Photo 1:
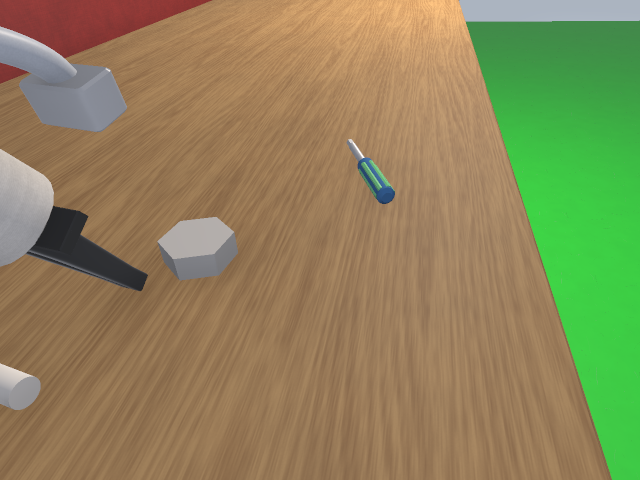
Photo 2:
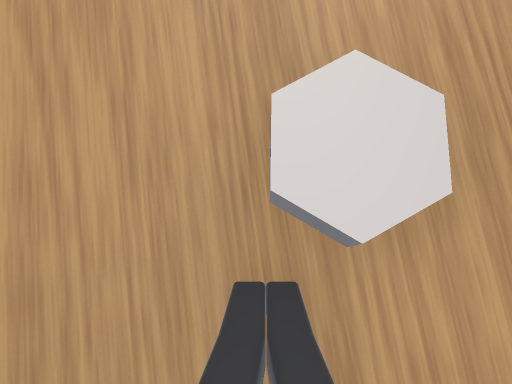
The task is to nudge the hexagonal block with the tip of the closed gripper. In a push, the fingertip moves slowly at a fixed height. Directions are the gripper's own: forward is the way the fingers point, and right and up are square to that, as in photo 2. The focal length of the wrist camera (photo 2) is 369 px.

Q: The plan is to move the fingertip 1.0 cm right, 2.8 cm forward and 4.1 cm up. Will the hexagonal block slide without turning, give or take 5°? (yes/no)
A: no

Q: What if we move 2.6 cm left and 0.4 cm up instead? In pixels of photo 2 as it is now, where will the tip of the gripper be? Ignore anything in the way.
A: [168, 288]

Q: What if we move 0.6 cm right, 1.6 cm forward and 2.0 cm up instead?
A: [286, 205]
